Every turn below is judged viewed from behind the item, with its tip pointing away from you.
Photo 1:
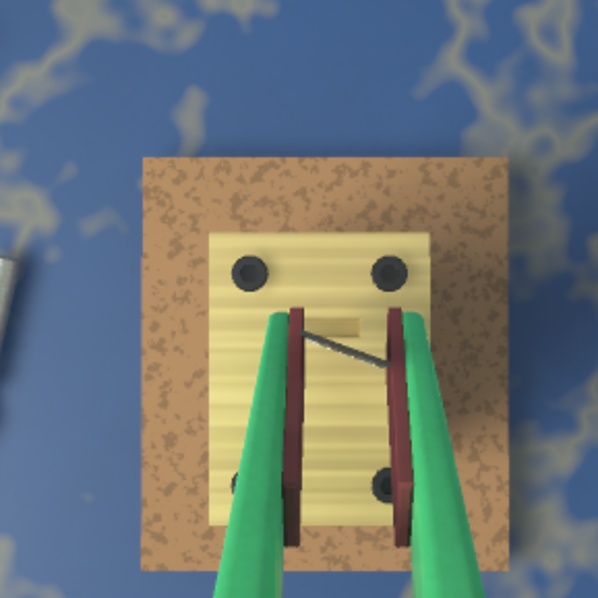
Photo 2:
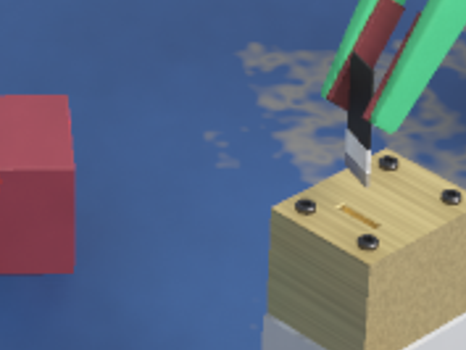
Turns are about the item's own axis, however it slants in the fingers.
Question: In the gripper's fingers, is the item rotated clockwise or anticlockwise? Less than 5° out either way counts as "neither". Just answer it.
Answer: clockwise

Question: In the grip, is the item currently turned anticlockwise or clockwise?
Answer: clockwise
